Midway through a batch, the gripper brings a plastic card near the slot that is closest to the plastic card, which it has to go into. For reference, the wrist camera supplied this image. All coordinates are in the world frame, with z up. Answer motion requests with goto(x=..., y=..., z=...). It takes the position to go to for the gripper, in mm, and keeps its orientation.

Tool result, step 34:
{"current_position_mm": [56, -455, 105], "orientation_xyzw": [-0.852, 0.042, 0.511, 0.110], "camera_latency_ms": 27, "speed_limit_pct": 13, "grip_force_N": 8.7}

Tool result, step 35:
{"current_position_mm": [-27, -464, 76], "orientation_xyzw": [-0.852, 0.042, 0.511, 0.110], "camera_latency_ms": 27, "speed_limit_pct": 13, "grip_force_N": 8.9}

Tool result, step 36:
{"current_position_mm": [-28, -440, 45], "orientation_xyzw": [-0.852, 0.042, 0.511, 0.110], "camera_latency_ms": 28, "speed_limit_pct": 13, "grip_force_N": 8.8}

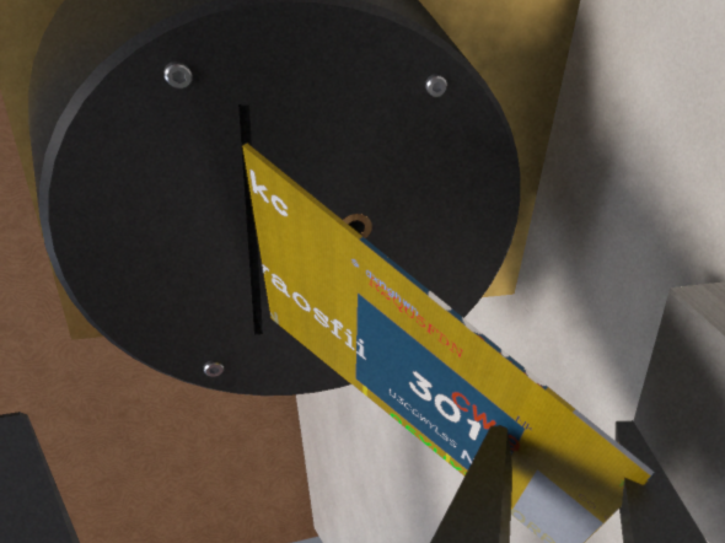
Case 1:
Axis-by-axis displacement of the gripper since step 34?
[-84, 15, -60]
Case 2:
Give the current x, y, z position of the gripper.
[-28, -440, 45]
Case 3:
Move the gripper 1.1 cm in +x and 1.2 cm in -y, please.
goto(x=-17, y=-452, z=45)
